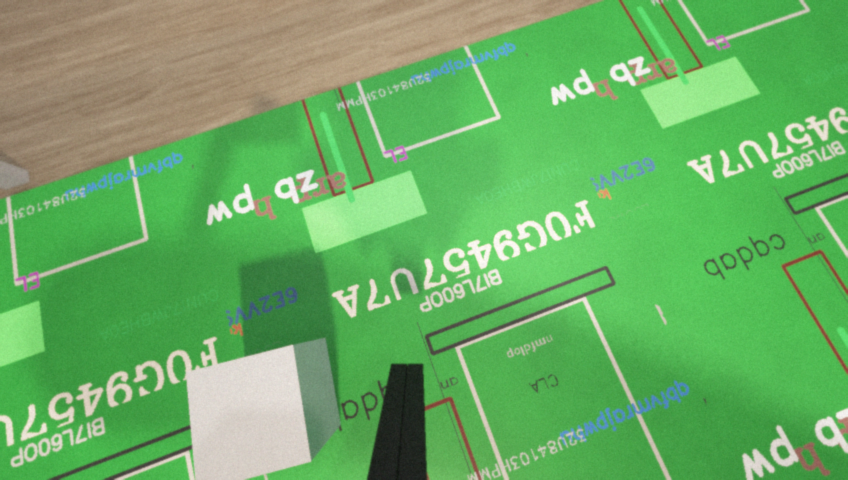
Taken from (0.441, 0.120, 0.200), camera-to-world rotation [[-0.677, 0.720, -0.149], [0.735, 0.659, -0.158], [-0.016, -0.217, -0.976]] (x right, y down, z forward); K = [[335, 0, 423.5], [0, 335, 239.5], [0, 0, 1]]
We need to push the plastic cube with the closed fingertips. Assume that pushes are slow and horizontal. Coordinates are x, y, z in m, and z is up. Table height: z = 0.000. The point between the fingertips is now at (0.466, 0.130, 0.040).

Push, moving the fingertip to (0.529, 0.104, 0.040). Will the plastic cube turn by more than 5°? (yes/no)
yes
